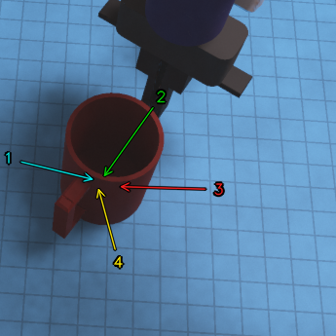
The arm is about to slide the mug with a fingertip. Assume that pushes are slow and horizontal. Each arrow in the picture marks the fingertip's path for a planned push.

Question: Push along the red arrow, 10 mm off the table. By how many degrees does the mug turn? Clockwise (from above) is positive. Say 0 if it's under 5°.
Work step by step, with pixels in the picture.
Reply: The push goes from (205, 189) to (121, 186).
In the picture, it goes mostly left.
The center of mass is at (102, 171). Projected to the push's height, it's at (99, 186).
The push's line passes through the center of mass.
Pushing left, through the center of mass, slides it with almost no turn.
Answer: 0
